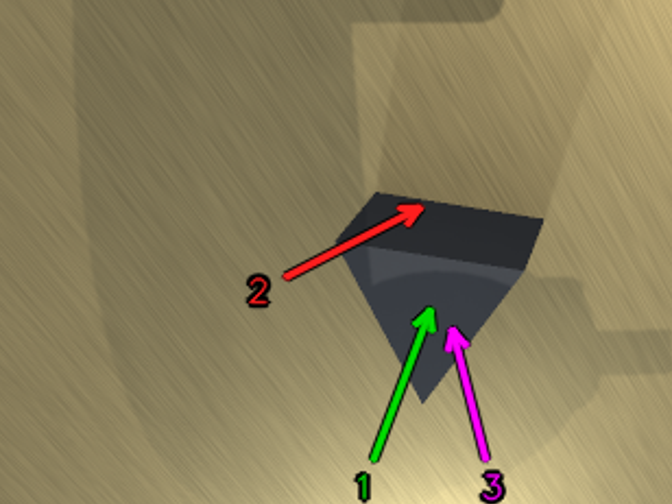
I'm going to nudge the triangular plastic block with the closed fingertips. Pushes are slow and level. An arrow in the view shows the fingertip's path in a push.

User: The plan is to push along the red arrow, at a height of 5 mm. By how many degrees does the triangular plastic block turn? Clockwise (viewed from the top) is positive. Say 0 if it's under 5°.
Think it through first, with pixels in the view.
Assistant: The push goes from (286, 276) to (419, 208).
In the view, it goes mostly right.
The center of mass is at (443, 279). Projected to the push's height, it's at (453, 261).
The push's line passes above the center of mass.
Pushing right, above the center of mass, turns it clockwise.
Answer: 51
